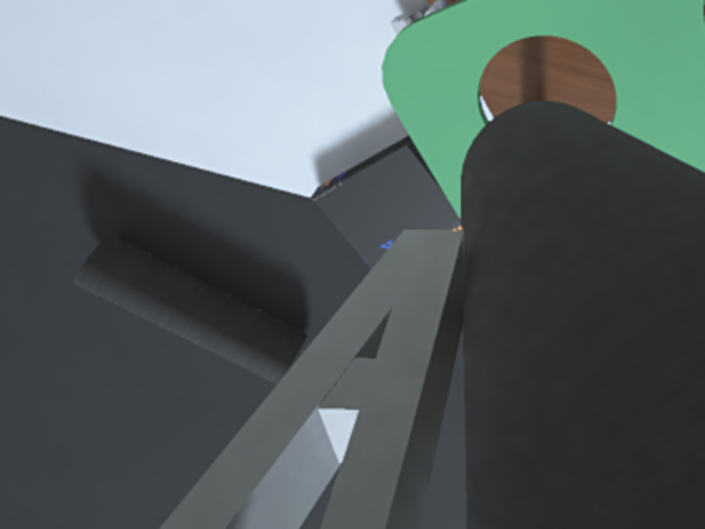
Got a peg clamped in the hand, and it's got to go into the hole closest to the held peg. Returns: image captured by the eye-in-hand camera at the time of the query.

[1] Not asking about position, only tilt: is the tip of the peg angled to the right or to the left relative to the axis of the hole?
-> left
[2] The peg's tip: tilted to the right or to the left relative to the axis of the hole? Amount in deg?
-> left, 7 deg
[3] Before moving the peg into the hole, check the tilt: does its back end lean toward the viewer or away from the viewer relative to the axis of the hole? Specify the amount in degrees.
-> toward, 25 deg
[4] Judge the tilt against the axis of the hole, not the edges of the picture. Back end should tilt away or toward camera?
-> away
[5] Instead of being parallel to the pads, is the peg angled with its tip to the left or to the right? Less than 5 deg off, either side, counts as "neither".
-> left
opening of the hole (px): (546, 100)
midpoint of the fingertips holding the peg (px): (642, 260)
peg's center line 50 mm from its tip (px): (622, 308)
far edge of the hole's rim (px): (532, 159)
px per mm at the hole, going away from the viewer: 6.0
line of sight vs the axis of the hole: 27 deg
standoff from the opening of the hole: 21 mm
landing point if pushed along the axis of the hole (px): (560, 106)
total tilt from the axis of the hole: 26 deg
